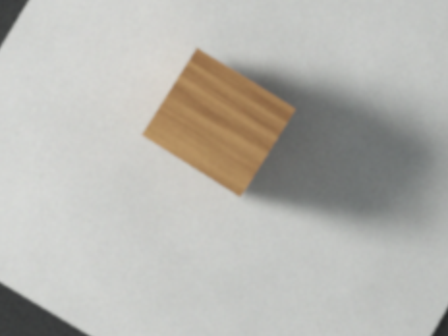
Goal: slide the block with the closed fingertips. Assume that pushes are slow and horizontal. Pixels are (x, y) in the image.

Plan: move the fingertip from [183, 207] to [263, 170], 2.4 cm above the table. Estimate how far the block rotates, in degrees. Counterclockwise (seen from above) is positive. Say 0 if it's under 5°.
30
